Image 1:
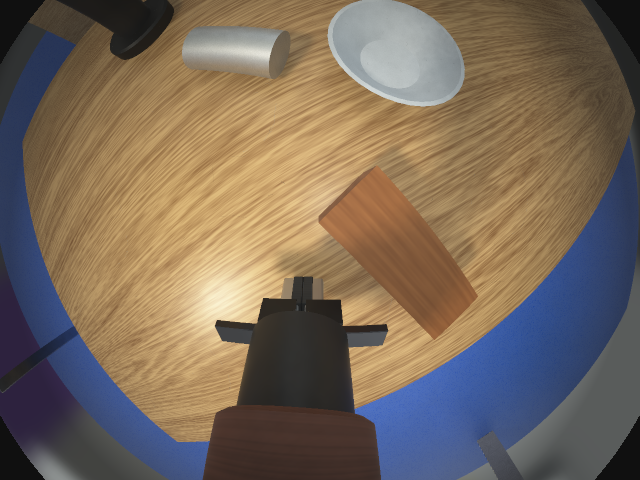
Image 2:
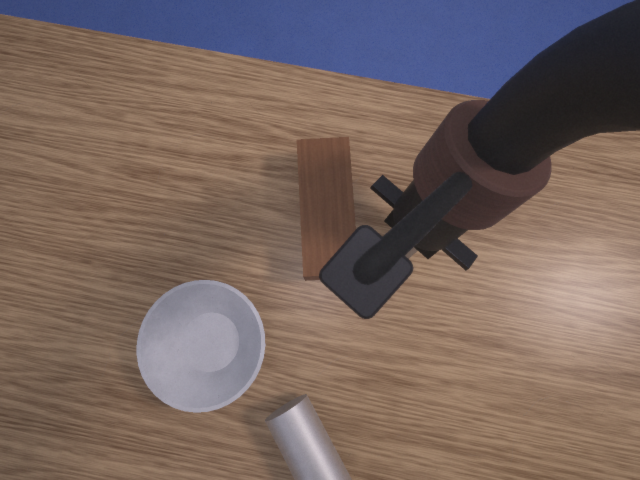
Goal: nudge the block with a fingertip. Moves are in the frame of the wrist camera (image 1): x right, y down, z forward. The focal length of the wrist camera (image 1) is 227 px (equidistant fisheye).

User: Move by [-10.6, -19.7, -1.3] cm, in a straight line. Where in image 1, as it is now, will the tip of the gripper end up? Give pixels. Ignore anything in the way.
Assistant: [199, 73]

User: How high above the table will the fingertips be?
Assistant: -1.4 cm

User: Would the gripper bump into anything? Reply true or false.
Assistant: true
